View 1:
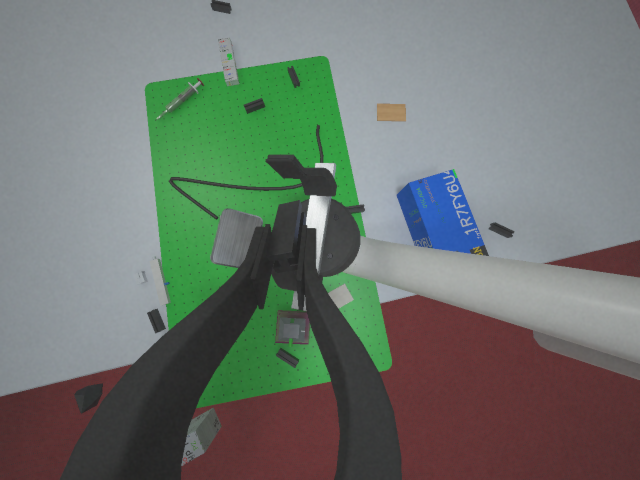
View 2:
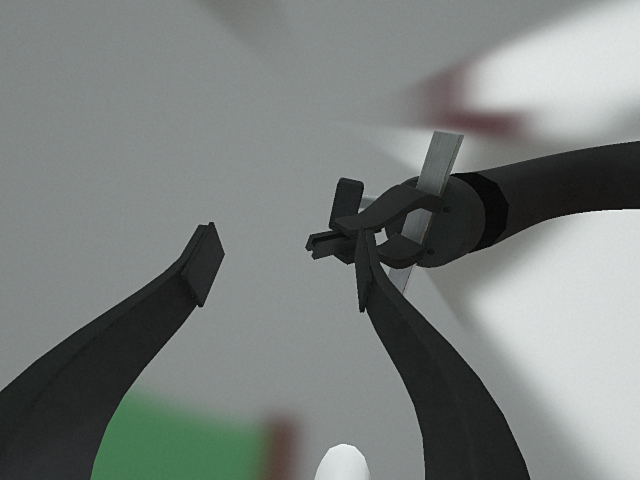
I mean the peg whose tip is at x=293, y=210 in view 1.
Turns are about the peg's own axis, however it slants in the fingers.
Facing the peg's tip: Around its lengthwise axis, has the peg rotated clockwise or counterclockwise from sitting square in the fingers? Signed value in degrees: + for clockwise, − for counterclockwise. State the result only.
16.7
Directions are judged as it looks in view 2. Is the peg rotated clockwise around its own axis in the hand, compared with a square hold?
Yes
